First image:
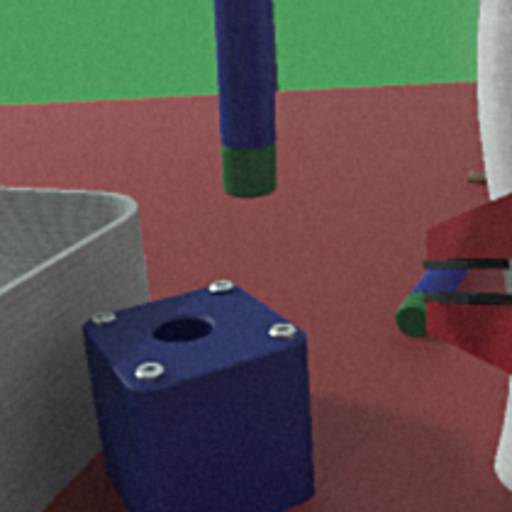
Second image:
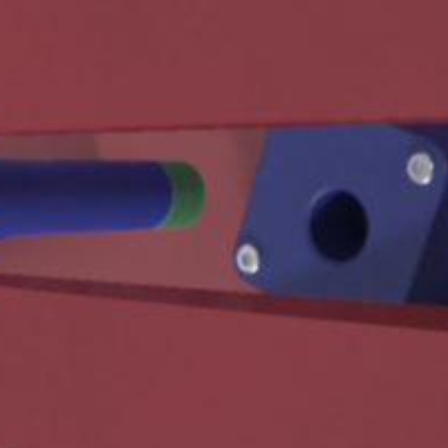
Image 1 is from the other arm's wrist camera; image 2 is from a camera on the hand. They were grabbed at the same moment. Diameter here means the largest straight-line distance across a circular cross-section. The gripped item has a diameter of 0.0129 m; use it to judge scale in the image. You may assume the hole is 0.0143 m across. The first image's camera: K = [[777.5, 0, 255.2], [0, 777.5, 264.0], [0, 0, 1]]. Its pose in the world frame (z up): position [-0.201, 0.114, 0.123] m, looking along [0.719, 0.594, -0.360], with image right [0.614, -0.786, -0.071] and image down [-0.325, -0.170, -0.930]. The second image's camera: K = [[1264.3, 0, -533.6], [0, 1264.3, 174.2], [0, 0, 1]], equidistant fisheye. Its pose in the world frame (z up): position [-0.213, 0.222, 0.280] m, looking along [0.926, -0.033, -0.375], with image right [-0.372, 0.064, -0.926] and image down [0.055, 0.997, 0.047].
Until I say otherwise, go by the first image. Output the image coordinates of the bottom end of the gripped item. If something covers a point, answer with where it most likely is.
x=250, y=191

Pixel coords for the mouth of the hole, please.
x=182, y=327

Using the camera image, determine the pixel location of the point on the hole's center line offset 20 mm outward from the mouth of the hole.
x=173, y=249

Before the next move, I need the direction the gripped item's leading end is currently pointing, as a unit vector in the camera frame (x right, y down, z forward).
[0.03, 0.92, 0.39]

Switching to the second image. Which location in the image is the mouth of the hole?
x=336, y=226

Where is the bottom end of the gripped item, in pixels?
x=182, y=194

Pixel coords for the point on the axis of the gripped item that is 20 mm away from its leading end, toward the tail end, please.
x=120, y=195

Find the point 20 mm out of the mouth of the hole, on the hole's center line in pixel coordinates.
x=288, y=234

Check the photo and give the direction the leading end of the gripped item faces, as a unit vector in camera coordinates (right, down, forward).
[0.93, 0.00, 0.37]

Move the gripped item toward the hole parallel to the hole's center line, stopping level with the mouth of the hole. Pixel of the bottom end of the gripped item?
x=260, y=185

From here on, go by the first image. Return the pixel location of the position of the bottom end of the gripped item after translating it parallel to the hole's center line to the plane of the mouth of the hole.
x=258, y=307

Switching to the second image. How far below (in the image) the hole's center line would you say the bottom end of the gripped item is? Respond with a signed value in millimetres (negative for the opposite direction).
-10

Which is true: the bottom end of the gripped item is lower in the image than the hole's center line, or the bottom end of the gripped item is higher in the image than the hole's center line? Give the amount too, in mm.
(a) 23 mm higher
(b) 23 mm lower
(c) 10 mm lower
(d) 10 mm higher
d

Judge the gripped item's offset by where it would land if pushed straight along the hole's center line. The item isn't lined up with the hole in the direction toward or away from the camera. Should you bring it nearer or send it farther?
Nearer

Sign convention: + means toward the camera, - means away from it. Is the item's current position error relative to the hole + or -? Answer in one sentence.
The error is -.

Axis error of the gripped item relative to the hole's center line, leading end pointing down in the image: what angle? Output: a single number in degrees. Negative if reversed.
3

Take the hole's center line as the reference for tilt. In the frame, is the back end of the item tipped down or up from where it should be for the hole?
up

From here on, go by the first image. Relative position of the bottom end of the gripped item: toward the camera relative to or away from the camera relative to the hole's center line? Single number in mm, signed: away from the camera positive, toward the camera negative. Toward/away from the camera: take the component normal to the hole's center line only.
8

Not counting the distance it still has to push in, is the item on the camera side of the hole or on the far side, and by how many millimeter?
On the far side, 8 mm.
